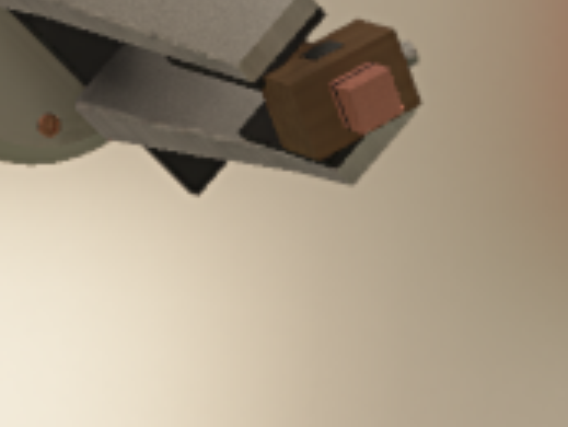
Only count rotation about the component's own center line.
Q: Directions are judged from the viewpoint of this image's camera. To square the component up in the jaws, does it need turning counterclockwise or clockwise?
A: Counterclockwise

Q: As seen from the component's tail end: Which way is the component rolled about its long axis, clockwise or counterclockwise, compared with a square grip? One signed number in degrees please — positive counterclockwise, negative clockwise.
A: 22
